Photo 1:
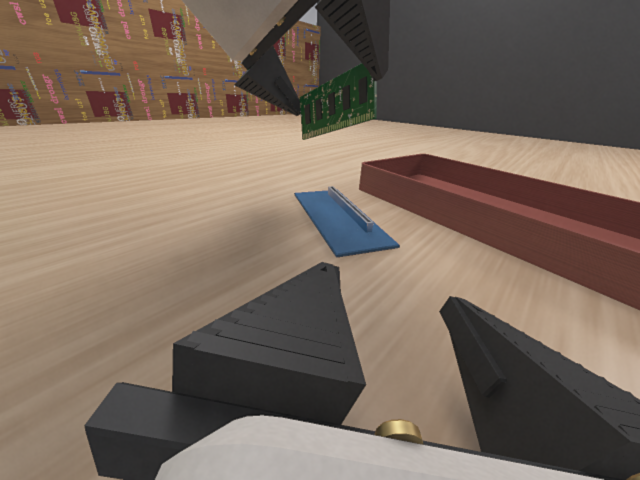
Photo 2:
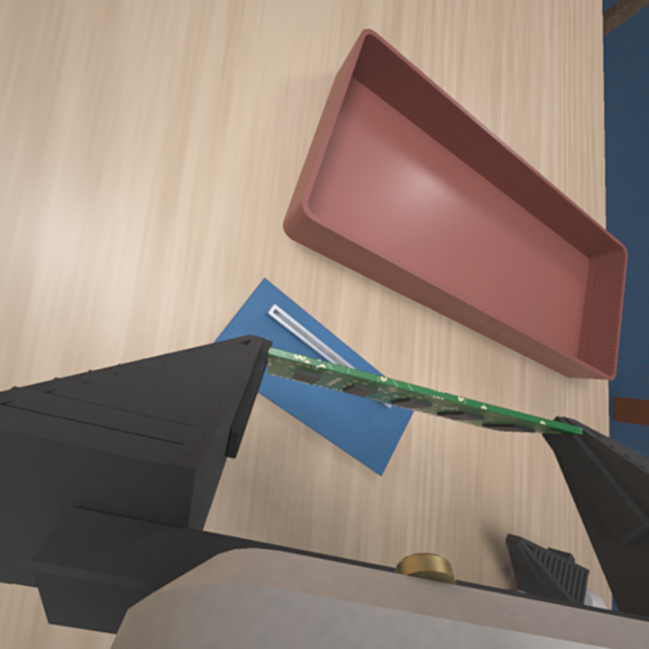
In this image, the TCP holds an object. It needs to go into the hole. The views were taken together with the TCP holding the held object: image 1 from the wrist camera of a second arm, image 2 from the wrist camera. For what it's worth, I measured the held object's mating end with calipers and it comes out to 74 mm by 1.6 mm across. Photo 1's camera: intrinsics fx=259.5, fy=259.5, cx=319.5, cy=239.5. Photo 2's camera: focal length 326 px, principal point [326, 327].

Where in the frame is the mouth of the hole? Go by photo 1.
[347, 201]
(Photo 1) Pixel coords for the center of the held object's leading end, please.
[333, 131]
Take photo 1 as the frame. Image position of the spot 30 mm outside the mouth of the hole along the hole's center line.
[351, 163]
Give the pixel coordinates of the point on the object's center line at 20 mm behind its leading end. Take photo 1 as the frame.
[332, 99]
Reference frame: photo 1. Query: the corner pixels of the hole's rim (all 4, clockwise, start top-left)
[330, 187], [332, 187], [370, 221], [367, 221]
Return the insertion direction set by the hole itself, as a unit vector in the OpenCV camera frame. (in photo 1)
[-0.04, 0.87, 0.50]
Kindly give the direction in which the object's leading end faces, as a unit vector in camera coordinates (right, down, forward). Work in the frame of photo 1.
[0.05, 0.98, 0.21]
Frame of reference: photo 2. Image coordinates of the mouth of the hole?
[336, 360]
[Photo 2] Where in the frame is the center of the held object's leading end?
[385, 400]
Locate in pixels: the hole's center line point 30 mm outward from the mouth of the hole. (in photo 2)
[372, 361]
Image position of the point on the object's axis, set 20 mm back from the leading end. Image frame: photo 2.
[412, 396]
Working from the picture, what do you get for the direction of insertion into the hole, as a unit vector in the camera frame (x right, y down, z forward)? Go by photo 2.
[-0.43, 0.07, 0.90]
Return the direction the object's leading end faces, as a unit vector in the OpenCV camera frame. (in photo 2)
[-0.18, 0.27, 0.95]
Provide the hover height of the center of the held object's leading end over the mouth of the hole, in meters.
0.0517 m
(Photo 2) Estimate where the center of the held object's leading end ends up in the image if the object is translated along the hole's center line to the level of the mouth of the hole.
[317, 386]
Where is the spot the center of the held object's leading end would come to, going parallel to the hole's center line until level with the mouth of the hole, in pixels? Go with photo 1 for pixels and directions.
[329, 202]
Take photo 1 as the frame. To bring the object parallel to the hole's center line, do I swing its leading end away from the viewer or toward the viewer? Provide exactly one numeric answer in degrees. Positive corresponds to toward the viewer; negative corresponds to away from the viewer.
-17.1
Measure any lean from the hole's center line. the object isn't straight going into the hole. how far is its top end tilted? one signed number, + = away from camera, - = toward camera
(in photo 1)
+17.1°
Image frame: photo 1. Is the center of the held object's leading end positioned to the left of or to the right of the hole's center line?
left
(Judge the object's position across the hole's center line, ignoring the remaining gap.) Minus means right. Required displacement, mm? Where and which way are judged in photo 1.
-14.3 mm
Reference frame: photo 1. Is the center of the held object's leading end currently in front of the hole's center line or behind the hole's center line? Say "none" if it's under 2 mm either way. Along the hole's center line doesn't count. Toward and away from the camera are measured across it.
in front
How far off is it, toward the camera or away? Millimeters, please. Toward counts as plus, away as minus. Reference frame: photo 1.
+5.1 mm
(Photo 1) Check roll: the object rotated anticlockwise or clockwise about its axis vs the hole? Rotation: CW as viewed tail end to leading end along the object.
anticlockwise
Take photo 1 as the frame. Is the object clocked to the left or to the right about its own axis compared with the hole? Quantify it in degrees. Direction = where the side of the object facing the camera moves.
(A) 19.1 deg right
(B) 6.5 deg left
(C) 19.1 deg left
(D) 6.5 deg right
A
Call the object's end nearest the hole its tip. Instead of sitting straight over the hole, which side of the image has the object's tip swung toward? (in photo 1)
Right
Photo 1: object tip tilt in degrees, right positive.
6.8
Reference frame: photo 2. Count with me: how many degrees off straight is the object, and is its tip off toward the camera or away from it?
16.2 degrees, away from the camera.
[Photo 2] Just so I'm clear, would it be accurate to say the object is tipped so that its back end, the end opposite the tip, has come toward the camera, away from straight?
Yes
